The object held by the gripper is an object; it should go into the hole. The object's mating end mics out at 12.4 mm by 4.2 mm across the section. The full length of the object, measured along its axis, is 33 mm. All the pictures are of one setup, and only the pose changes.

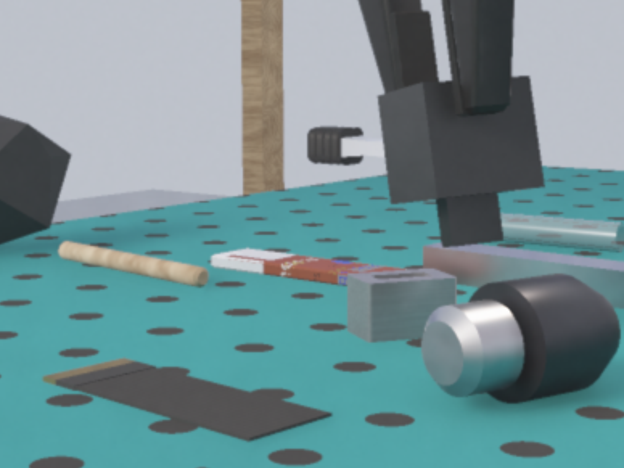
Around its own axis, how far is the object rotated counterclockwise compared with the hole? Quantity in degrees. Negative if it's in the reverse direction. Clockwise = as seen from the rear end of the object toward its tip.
5

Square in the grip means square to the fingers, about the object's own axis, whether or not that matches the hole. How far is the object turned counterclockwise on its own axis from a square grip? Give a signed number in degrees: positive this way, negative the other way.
0

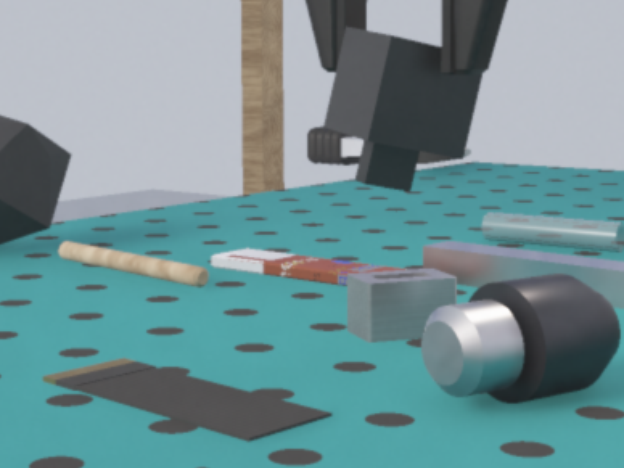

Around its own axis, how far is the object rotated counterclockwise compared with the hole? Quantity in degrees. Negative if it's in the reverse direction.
9

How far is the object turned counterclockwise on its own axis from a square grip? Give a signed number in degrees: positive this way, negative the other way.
-24

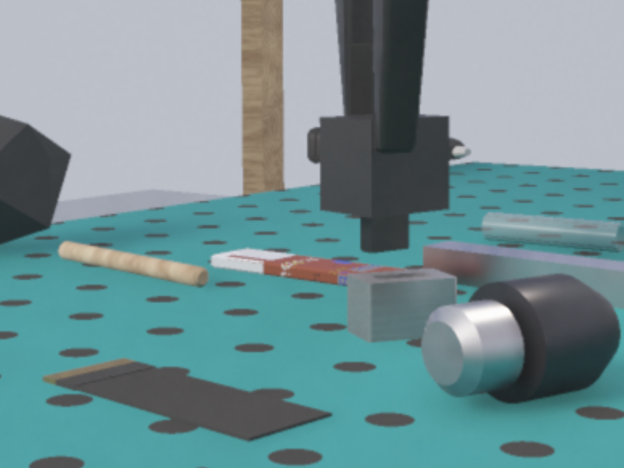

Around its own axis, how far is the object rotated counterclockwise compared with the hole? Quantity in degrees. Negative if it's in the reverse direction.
18

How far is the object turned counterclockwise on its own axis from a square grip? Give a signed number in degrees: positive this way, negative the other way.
29

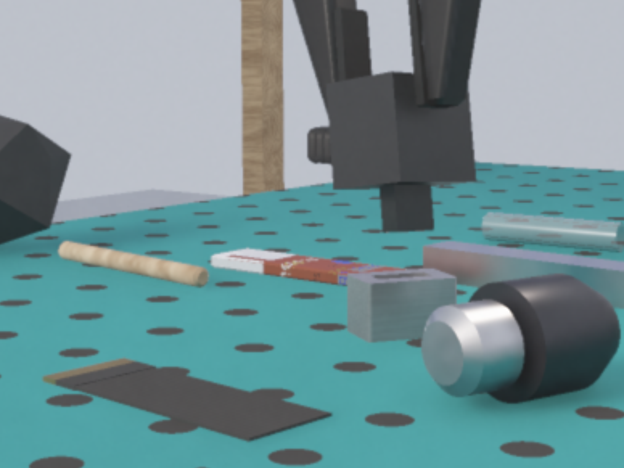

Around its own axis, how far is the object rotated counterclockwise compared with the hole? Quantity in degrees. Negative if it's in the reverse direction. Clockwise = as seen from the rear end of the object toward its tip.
25

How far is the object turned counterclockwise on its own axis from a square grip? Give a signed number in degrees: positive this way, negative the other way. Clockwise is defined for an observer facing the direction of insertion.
0

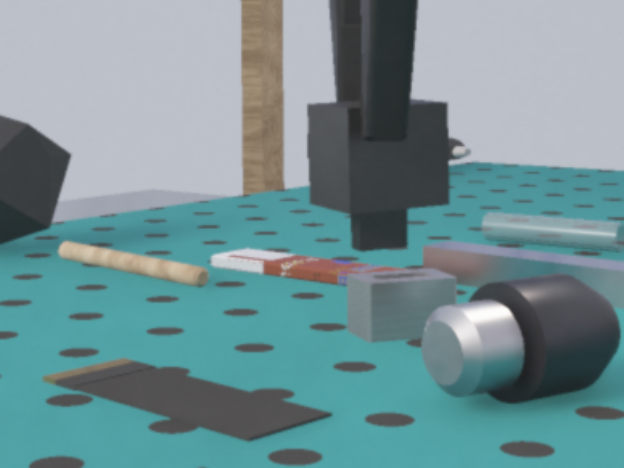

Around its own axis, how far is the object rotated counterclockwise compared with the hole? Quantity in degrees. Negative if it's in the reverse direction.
7

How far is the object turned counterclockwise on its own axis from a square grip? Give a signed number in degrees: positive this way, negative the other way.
18

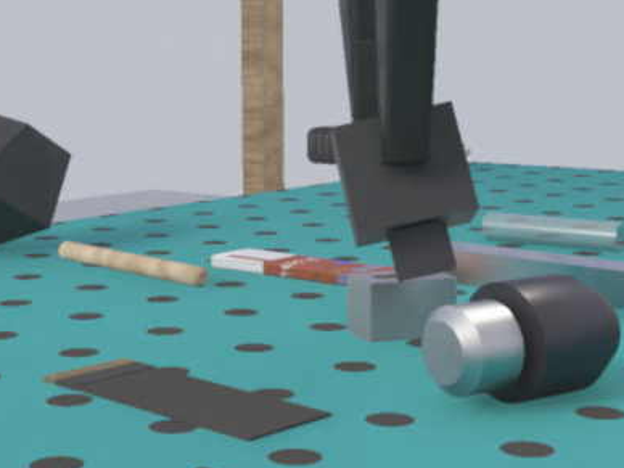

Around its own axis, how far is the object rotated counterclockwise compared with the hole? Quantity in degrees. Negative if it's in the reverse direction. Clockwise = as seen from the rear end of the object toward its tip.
-20

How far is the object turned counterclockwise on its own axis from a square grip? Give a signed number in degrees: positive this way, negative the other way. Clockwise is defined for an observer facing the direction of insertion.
-7

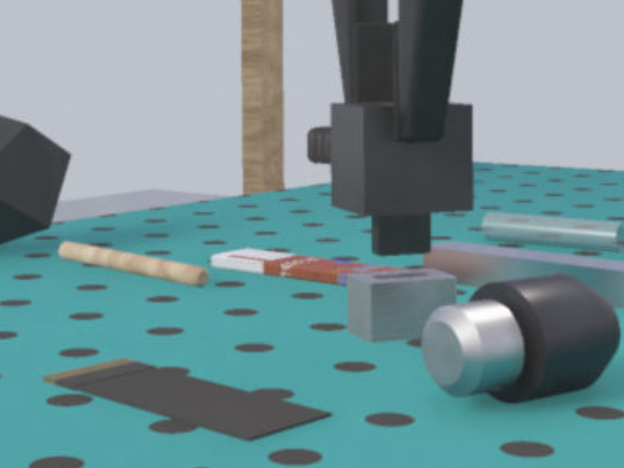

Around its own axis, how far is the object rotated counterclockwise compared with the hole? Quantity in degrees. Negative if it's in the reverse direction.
0

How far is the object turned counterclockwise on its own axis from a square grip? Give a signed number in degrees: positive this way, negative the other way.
0

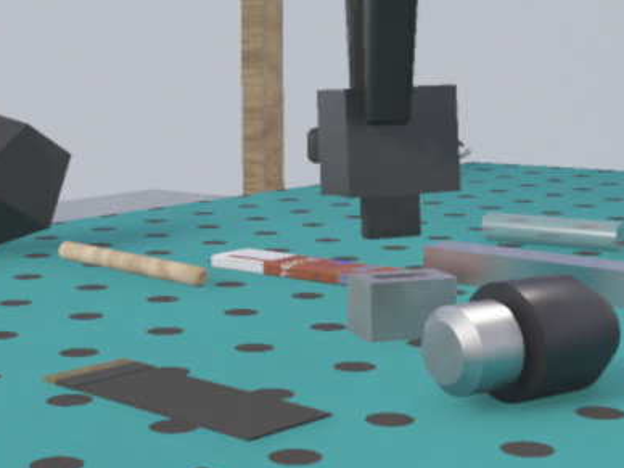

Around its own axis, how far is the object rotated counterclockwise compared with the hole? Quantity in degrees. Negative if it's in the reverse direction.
-2

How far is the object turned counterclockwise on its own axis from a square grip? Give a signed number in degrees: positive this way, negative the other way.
14
